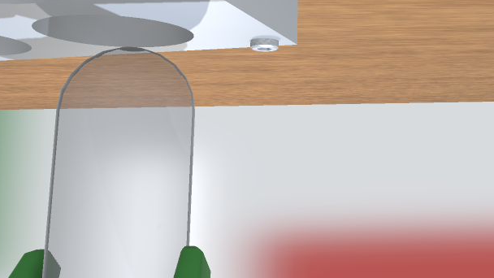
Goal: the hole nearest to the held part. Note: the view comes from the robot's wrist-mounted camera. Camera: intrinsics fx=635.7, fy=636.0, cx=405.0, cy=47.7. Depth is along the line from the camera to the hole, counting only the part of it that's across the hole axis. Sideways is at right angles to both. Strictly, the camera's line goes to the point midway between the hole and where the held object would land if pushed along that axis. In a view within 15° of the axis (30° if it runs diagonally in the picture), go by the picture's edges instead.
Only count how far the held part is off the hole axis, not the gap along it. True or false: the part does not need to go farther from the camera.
True

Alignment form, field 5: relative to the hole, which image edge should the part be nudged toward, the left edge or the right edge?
Left edge

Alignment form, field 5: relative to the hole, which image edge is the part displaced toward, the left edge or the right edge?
Right edge

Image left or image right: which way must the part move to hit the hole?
Image left
